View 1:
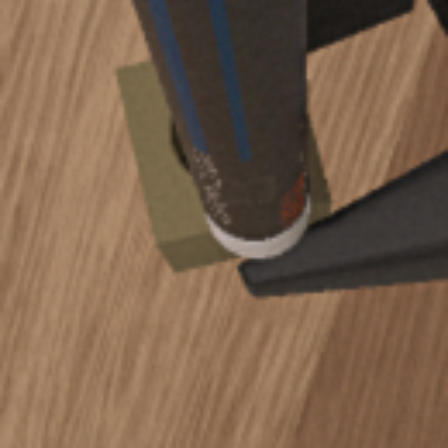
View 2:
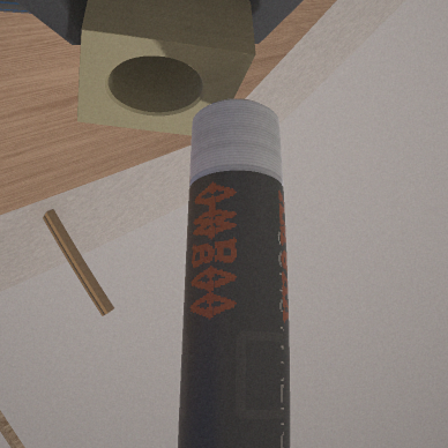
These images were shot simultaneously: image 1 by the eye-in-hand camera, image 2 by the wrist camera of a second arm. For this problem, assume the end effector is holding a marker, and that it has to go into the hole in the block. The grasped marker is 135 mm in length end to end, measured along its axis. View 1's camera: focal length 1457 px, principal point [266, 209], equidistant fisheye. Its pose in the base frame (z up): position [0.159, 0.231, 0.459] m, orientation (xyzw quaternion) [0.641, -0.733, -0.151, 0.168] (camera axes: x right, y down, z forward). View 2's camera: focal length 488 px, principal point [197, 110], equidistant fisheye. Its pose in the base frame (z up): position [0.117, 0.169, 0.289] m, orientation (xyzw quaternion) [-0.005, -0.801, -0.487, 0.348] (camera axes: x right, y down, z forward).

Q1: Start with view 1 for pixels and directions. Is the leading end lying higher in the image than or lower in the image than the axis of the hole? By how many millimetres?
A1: lower, 13 mm

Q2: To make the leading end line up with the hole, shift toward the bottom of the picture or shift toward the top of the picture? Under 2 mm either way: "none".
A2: up

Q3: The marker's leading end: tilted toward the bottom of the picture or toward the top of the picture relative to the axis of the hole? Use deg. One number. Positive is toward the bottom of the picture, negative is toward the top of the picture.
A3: 2

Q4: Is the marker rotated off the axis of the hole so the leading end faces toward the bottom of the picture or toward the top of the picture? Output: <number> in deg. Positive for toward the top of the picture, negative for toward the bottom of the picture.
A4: -2

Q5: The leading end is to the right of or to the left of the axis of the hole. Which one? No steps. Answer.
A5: right
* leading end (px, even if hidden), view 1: [258, 208]
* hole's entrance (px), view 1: [226, 129]
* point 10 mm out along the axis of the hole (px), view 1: [222, 113]
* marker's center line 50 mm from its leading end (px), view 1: [241, 112]
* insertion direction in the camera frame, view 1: [0.03, 0.18, 0.98]
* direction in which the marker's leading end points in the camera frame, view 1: [0.03, 0.21, 0.98]
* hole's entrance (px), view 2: [154, 88]
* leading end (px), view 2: [235, 120]
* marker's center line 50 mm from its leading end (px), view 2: [234, 433]
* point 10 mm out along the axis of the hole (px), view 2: [152, 137]
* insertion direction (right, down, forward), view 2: [0.00, -0.83, 0.56]
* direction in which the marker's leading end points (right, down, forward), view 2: [0.03, -0.82, 0.57]
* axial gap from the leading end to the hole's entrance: 6 mm
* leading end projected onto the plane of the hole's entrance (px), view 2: [234, 93]
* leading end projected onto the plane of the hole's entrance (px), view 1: [259, 215]
